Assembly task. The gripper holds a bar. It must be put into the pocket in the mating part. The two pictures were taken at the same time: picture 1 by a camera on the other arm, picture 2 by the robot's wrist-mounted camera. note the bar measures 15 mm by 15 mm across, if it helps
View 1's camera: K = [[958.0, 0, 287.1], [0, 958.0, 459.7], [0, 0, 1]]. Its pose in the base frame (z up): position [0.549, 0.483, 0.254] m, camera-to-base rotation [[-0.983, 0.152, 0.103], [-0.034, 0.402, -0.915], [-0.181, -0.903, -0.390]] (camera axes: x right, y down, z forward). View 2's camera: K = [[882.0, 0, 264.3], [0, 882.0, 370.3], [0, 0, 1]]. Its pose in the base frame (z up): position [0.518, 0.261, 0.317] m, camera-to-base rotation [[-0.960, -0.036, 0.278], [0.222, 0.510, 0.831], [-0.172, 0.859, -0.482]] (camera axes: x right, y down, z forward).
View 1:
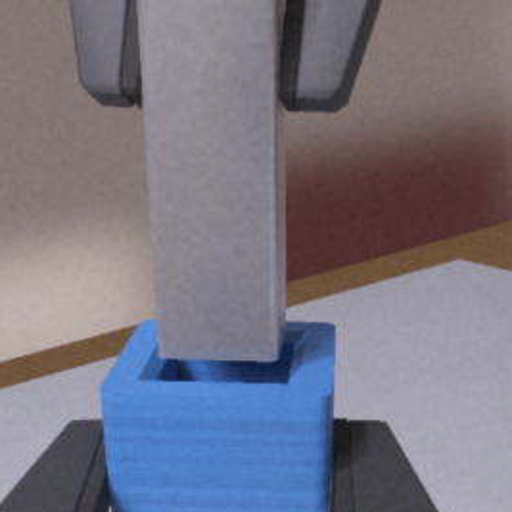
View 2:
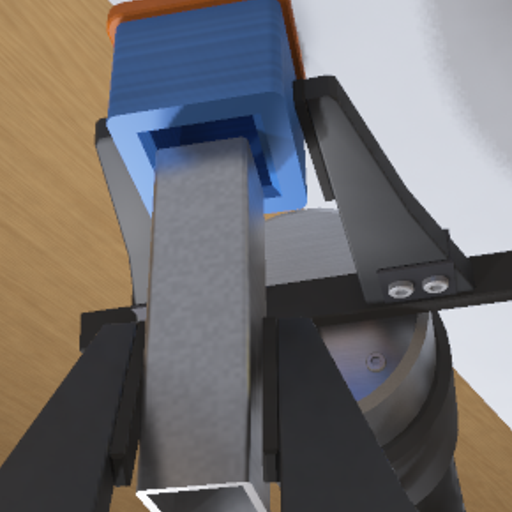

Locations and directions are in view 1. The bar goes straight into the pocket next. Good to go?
Yes. It's lined up and straight, so guide it straight in.
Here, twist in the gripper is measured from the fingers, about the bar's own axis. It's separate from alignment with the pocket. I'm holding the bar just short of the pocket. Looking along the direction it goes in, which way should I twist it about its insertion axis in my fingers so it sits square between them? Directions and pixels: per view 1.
Clockwise
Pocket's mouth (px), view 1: [227, 354]
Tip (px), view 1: [224, 340]
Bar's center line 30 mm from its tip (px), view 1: [217, 93]
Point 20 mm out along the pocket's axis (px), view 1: [222, 198]
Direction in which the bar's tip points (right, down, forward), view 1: [0.00, 0.90, 0.44]
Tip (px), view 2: [211, 175]
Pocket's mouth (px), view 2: [213, 165]
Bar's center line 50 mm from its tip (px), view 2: [206, 455]
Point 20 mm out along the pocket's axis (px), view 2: [211, 265]
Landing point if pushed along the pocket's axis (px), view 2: [211, 166]
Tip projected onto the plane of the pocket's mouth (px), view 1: [225, 354]
